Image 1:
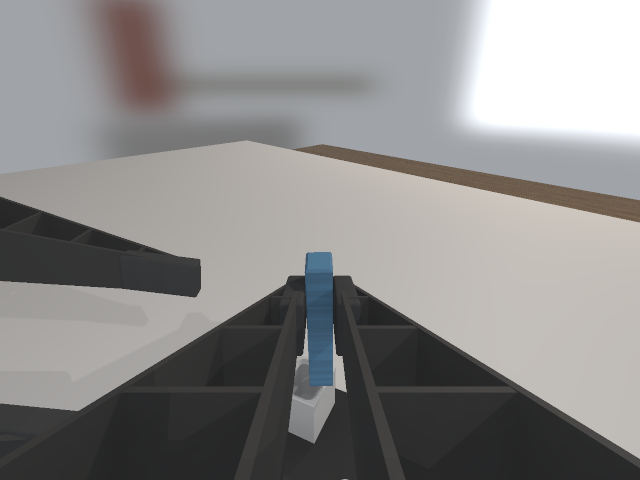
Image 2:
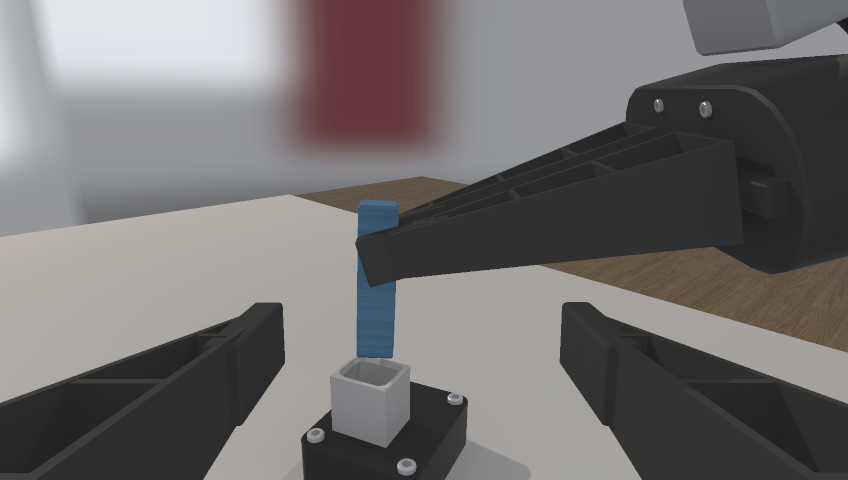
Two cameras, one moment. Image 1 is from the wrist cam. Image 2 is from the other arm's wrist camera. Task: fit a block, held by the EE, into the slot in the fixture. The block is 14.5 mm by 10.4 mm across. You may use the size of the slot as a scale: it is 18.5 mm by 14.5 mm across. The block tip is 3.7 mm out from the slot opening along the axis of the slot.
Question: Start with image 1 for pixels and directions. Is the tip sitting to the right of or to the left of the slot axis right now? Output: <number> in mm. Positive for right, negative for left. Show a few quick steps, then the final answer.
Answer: Tip at (321, 374), slot at (305, 378)
Gap along the axis ≈ 3.7 mm
Pushed straight in, it lands at (321, 380)
Its miss has a component of 15.4 px right
Scale that way ≈ 2.11 px/mm
Offset = 15.4 / 2.11 = 7.3 mm
Final answer: 7.3
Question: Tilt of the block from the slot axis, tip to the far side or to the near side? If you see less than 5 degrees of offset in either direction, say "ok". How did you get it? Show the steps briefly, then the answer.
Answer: Tip at (321, 374)
50 mm back along its center line: (319, 286)
If it were straight, that would be at (321, 284)
The difference has a component of 2.4 px to the near side
At about 1.38 px/mm, that's 2.4 / 1.38 = 1.7 mm
Its upper end leans asin(1.7 / 50) = 2° that way, so its tip points to the far side
Final answer: ok
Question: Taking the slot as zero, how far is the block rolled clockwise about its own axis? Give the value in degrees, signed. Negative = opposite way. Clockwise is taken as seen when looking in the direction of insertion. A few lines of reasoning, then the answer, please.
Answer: Across its tip, its midline runs from (311, 374) to (330, 374)
Matched to the slot, that would run from (312, 371) to (330, 377)
So it's rolled about 25° counterclockwise
Final answer: -25
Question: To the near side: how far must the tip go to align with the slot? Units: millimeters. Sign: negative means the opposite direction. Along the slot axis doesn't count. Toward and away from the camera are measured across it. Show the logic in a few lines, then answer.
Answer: Image 1: tip at (321, 374), slot at (305, 378)
Image 2: tip at (375, 352), slot at (370, 370)
Let g be the gap along the axis, d the offset away from image 1's camera, and s the offset to the right in image 1
s ≈ 7.3 mm
In image 1 it looks 1.3 mm out along the axis: 0.67 g + 0.74 d - 0.02 s = 1.3
In image 2 it looks 2.0 mm across the axis (right is positive): -1.0 d + 0.07 s = 2.0
Solving: g = 3.8 mm, d = -1.5 mm
Final answer: -1.5
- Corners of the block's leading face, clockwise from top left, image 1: (312, 363), (330, 363), (331, 386), (311, 386)
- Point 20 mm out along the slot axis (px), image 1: (305, 345)
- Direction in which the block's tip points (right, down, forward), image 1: [0.02, 0.89, 0.46]
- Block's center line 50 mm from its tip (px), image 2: (378, 234)
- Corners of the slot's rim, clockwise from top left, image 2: (340, 373), (360, 356), (400, 367), (382, 384)
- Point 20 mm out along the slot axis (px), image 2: (370, 323)
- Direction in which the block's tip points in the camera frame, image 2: [-0.05, 0.95, 0.31]
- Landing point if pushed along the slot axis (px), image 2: (375, 360)
